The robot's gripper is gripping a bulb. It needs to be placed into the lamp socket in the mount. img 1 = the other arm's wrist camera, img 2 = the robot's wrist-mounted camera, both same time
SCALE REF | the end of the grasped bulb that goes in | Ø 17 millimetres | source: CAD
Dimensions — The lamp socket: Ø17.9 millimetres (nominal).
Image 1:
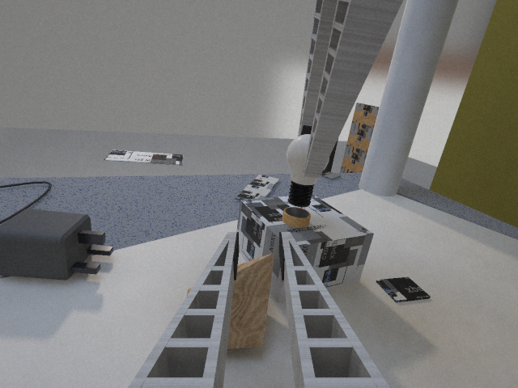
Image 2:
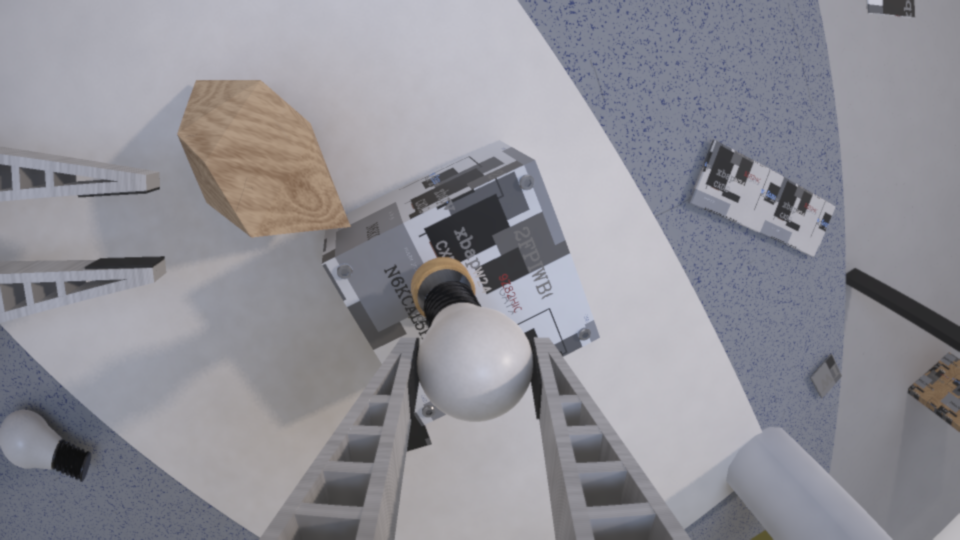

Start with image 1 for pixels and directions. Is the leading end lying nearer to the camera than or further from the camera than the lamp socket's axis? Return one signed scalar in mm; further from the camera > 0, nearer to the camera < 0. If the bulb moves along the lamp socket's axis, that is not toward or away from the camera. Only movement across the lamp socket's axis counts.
0.0
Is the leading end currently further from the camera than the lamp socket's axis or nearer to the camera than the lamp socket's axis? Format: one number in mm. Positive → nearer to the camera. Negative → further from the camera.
0.0
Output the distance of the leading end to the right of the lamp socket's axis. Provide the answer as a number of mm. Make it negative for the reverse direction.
-0.2
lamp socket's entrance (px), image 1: (297, 212)
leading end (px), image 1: (298, 202)
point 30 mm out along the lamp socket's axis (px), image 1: (304, 174)
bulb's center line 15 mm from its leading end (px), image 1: (302, 183)
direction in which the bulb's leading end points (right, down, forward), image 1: [-0.13, 0.92, 0.36]
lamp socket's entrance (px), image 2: (445, 294)
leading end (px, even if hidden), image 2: (449, 304)
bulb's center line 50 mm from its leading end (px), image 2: (489, 396)
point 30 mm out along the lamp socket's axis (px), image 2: (464, 339)
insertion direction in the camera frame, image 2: [-0.22, -0.37, 0.90]
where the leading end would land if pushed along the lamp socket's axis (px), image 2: (445, 294)
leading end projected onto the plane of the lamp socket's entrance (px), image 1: (296, 212)
